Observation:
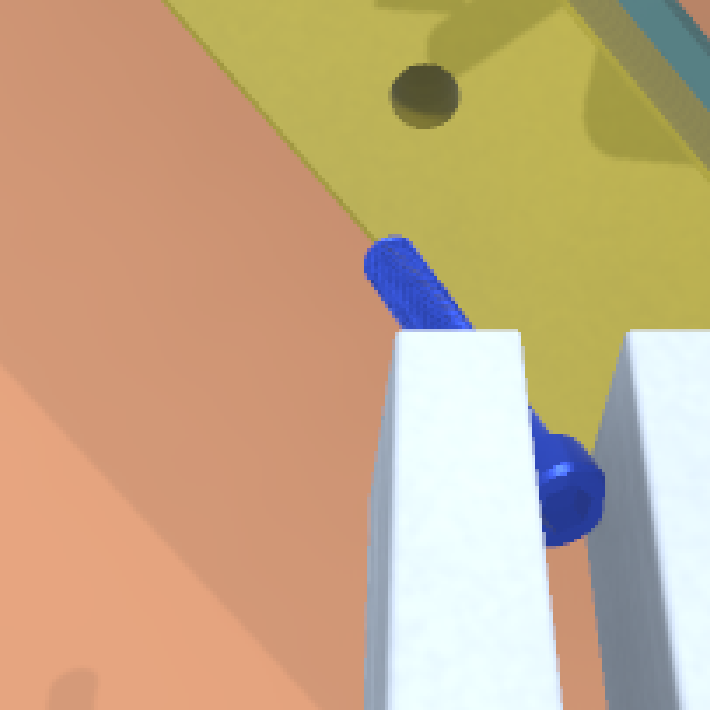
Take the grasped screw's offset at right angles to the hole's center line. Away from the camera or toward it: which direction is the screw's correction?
Toward the camera.
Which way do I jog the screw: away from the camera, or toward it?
toward
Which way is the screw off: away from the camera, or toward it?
away
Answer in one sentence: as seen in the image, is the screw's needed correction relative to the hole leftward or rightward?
Its needed correction is rightward.
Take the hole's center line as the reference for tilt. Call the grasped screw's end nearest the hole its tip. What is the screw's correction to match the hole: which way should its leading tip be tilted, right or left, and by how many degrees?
Right, 20 degrees
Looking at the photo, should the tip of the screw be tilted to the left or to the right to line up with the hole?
To the right.
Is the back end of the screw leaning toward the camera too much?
No
